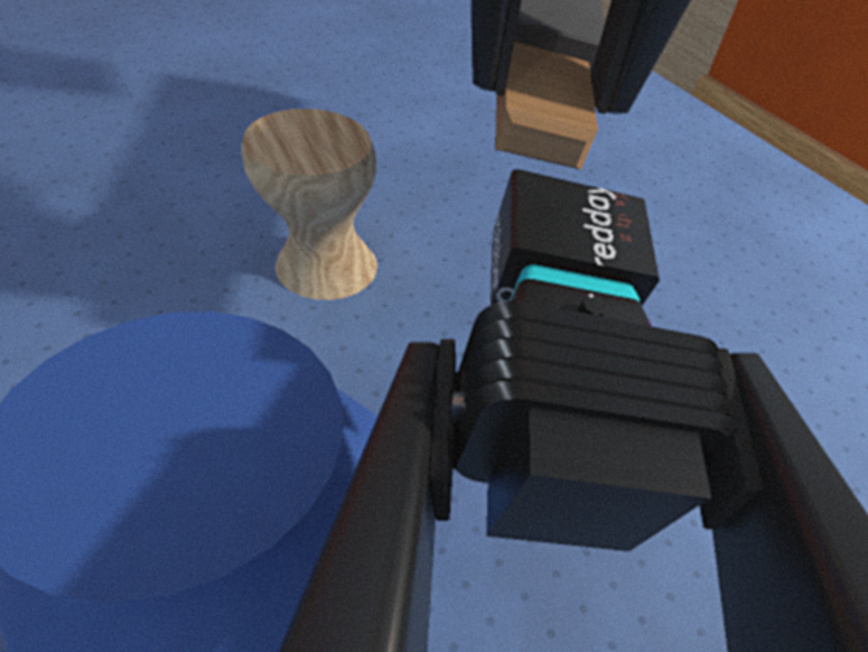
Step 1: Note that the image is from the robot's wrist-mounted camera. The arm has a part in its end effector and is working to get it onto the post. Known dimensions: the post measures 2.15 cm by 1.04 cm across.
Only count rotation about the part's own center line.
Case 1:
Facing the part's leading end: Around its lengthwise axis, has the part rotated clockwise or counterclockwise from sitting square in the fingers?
counterclockwise
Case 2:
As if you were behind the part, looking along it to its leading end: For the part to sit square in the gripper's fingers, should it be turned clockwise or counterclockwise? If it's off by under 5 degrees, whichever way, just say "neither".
counterclockwise
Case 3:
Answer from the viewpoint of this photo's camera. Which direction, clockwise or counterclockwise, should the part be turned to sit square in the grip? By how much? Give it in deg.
counterclockwise, 12 degrees
